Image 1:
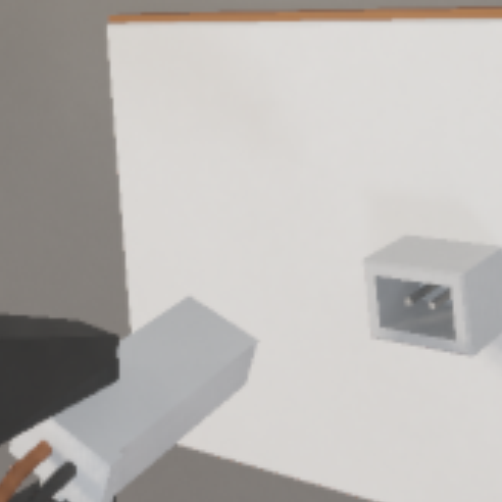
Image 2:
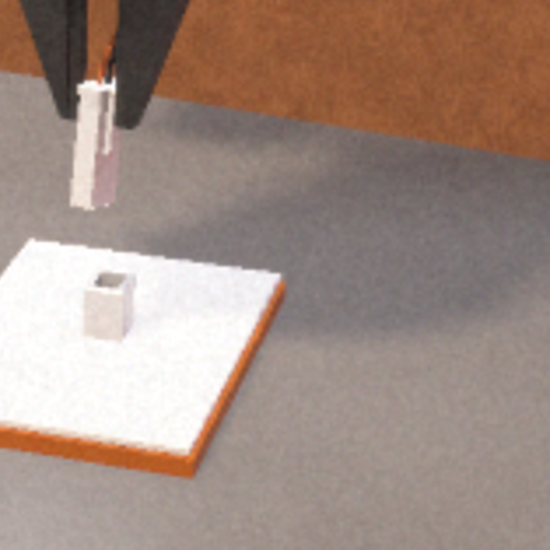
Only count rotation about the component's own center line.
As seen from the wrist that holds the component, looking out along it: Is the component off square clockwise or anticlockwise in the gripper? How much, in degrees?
clockwise, 17°
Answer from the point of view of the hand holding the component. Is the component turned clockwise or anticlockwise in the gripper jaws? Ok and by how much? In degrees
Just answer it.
clockwise, 17°
